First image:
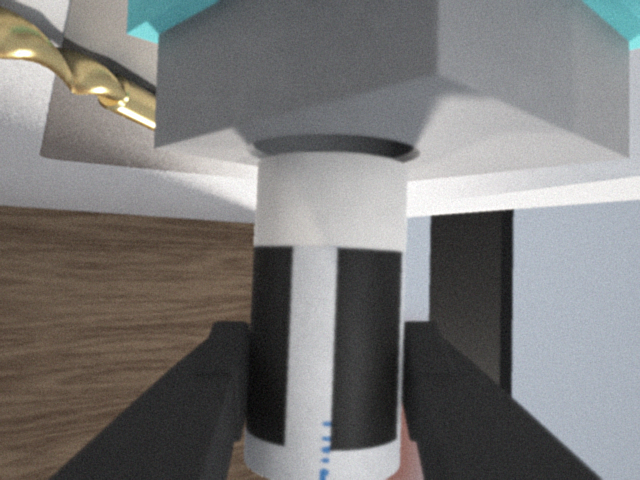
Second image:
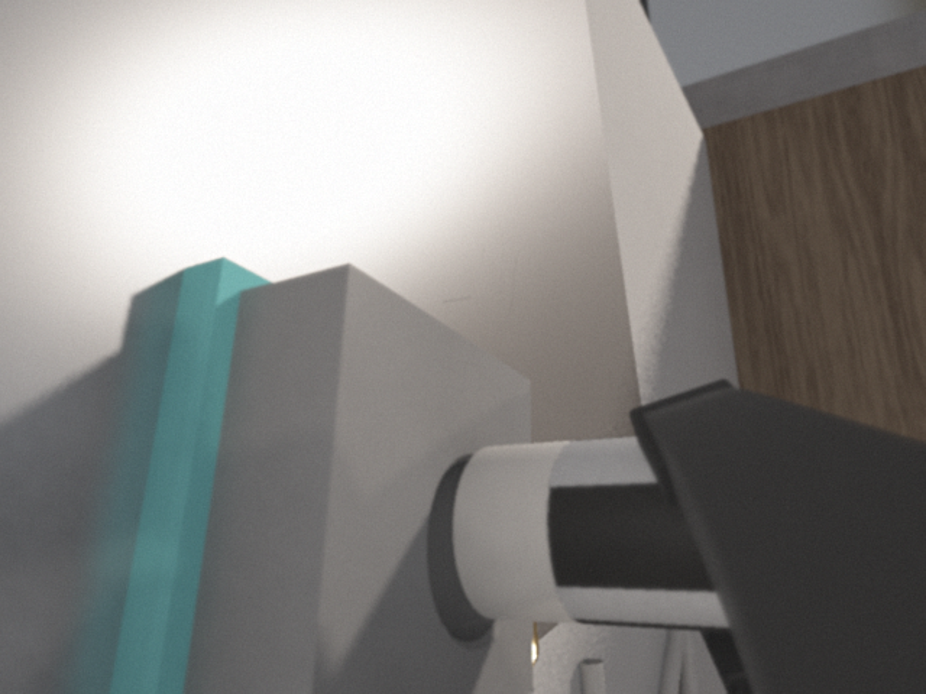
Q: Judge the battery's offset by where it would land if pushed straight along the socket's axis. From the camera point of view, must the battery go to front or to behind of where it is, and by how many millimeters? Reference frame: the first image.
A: To front, 4.1 mm

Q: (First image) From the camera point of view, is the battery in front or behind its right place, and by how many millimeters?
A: Behind, 4.1 mm
